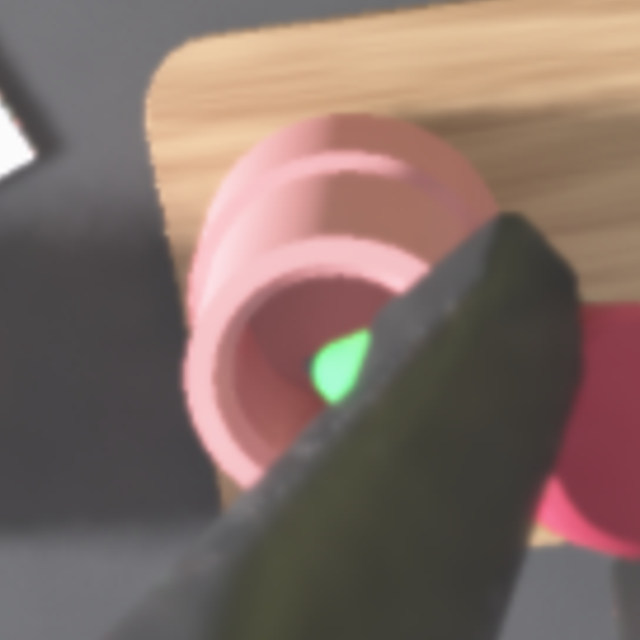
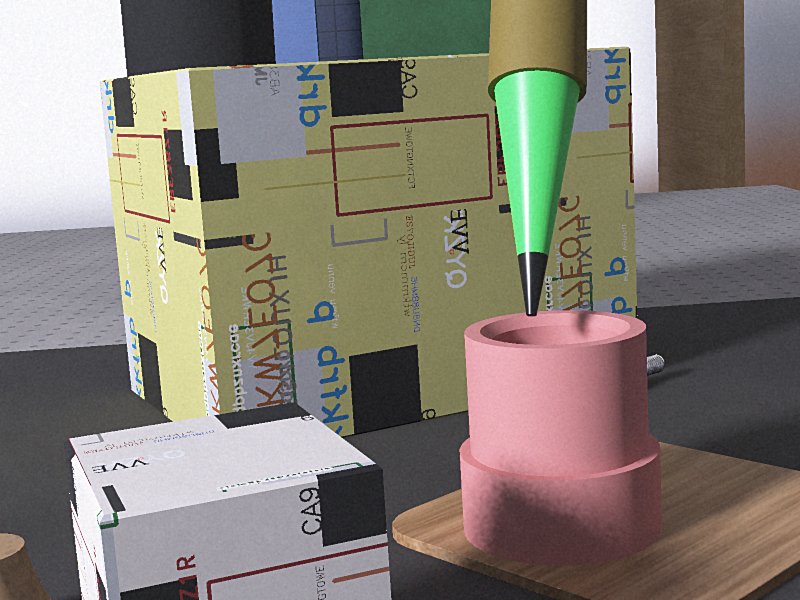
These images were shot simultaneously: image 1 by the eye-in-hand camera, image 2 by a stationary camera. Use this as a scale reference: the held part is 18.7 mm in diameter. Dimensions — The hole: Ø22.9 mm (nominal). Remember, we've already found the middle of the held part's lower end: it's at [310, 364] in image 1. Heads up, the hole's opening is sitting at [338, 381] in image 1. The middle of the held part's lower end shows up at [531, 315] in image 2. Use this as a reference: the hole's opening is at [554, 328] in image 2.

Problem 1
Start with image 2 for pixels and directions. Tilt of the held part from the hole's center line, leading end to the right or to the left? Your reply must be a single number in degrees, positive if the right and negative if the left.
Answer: -3
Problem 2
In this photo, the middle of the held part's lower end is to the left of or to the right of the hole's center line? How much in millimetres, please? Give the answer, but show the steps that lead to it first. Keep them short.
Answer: Leading end at [531, 315], hole at [554, 328]
Gap along the axis ≈ 2.4 mm
Pushed straight in, it lands at [532, 328]
Its miss has a component of 22.3 px to the left
Scale that way ≈ 5.61 px/mm
Offset = 22.3 / 5.61 = 4.0 mm
Final answer: Left, 4.0 mm
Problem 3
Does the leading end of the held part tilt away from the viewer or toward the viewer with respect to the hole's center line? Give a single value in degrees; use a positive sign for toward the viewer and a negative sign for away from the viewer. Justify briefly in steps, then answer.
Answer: If it were straight, the held part would be seen about 79° from end-on
It's seen about 106° from end-on
Its back end leans 106 - 79 = 27° away from the viewer, so its leading end points toward the viewer
Final answer: 27
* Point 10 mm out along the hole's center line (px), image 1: [333, 419]
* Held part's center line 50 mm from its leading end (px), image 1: [479, 398]
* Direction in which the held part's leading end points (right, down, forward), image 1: [-0.35, -0.08, 0.93]
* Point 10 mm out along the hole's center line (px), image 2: [552, 273]
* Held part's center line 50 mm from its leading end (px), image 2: [537, 64]
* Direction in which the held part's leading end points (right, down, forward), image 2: [-0.06, 0.96, -0.29]
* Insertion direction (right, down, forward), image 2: [0.06, 0.98, 0.18]
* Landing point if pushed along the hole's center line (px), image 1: [312, 355]
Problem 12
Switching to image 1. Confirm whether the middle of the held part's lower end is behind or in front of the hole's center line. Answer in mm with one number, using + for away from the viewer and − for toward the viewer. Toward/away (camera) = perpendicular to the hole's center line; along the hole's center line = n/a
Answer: -2.5
